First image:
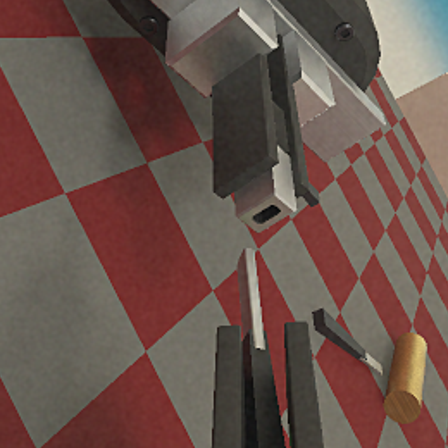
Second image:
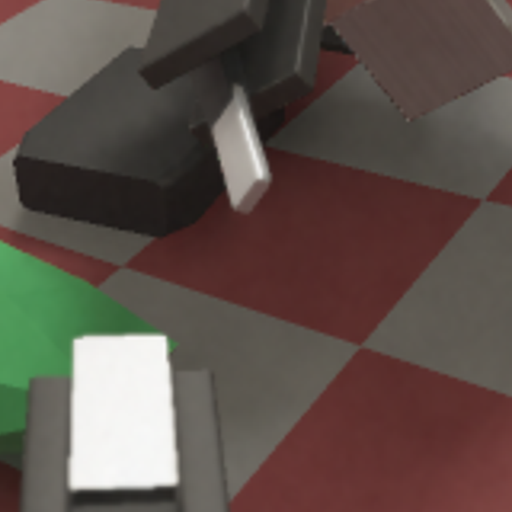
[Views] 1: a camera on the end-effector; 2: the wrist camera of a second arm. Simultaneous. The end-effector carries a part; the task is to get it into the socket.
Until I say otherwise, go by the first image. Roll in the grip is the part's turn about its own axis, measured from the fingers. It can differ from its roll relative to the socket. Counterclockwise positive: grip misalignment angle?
-20°

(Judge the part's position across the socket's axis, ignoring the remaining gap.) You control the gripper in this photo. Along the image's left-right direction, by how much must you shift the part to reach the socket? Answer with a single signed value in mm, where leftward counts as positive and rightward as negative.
-4 mm

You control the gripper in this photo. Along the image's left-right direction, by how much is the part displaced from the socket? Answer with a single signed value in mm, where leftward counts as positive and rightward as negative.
+4 mm

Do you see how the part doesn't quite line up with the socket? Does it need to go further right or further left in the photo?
It needs to go further right.

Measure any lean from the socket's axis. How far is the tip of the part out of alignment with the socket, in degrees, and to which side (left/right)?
2 degrees, left

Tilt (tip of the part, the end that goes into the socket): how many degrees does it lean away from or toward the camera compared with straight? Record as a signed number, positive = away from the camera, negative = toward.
-2°

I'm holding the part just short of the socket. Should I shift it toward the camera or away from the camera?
I should shift it away from the camera.

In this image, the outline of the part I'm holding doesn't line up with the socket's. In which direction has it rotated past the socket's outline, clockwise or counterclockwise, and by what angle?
Counterclockwise, 33°.

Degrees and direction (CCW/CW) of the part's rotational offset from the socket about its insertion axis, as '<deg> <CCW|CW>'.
33 CCW

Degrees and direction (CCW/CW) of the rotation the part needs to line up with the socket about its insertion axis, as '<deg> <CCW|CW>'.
33 CW
